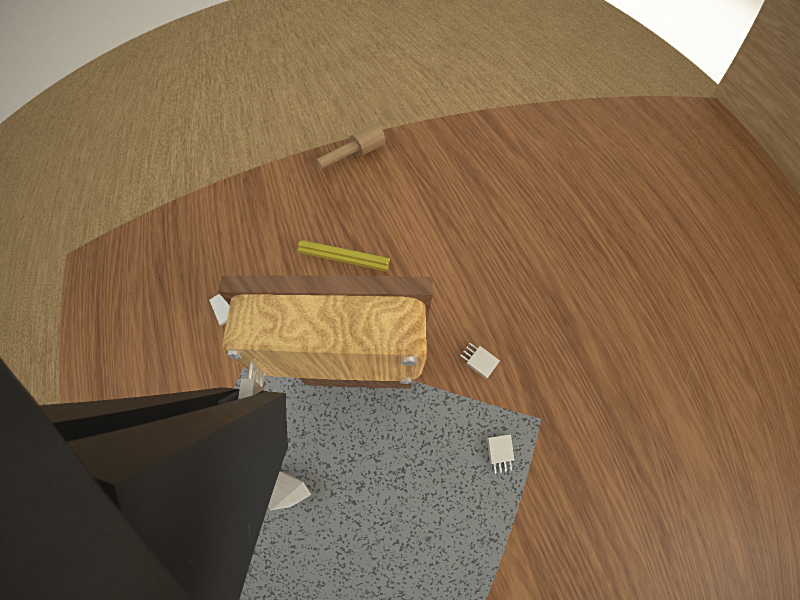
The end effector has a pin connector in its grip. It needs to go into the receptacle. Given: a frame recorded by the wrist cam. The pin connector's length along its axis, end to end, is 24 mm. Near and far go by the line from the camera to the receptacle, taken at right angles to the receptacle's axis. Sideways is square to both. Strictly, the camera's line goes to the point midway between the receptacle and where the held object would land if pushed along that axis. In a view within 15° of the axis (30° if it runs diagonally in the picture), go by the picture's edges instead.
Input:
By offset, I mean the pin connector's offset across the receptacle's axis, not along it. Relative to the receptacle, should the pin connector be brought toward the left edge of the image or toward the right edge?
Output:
It should be brought toward the right edge.

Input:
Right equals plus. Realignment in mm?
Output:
1.2 mm

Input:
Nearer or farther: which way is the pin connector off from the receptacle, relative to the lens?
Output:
Nearer

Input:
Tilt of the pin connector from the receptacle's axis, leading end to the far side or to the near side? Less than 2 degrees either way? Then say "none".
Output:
Far side

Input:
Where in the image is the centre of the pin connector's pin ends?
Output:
(257, 367)

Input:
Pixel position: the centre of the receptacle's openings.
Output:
(261, 363)

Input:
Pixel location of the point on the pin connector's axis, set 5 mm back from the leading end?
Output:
(255, 381)

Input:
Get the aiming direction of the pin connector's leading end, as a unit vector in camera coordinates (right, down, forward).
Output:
[-0.03, -0.86, 0.50]

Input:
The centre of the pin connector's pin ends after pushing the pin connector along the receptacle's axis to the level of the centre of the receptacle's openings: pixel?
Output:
(258, 361)
